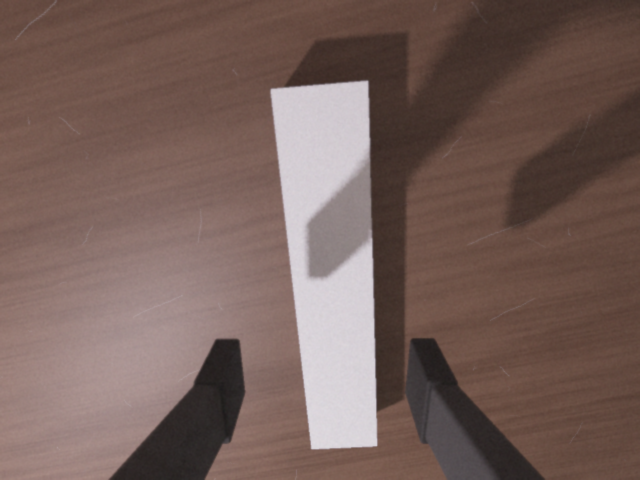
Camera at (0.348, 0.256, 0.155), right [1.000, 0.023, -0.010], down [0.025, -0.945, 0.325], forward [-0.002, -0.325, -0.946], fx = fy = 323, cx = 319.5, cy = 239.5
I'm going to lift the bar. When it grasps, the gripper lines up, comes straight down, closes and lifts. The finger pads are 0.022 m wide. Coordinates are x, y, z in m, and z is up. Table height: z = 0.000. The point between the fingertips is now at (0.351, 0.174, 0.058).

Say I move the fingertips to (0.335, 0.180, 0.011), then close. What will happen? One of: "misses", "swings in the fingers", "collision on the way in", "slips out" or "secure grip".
collision on the way in

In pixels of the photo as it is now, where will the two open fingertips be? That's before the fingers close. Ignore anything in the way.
(231, 290) and (352, 289)

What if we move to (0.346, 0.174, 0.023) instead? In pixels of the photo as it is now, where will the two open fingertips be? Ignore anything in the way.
(248, 314) and (377, 314)
